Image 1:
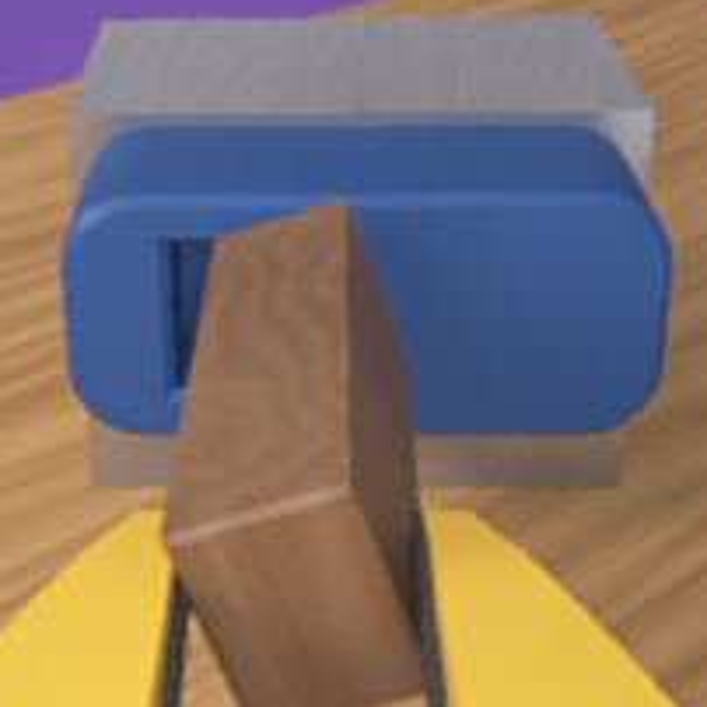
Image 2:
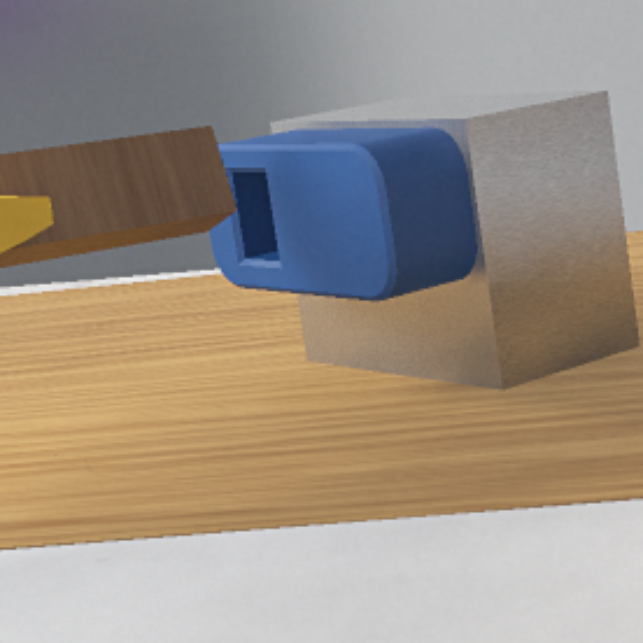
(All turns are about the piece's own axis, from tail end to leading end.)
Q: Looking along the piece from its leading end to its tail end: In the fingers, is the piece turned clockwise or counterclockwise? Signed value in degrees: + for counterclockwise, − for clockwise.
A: -20
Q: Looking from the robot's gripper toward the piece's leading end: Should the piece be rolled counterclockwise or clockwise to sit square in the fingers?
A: Clockwise
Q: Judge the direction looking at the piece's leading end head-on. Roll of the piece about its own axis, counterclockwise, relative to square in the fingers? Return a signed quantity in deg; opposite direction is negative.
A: -20
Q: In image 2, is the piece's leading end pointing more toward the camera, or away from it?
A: Away
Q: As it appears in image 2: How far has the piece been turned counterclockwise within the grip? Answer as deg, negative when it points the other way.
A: 20
